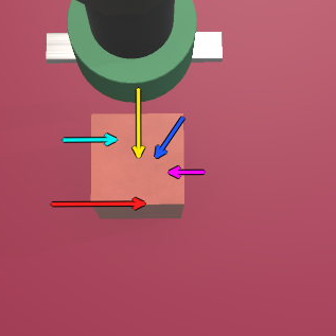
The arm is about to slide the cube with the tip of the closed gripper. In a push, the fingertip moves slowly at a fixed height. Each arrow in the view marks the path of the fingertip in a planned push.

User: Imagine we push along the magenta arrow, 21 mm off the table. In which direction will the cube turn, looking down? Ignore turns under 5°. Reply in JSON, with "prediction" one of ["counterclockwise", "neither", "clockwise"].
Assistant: {"prediction": "neither"}

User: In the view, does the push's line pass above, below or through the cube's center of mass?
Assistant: Through it

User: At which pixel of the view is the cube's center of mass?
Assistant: [139, 169]

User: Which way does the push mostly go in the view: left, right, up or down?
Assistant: left

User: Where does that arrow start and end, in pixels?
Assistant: From [203, 172] to [170, 172]
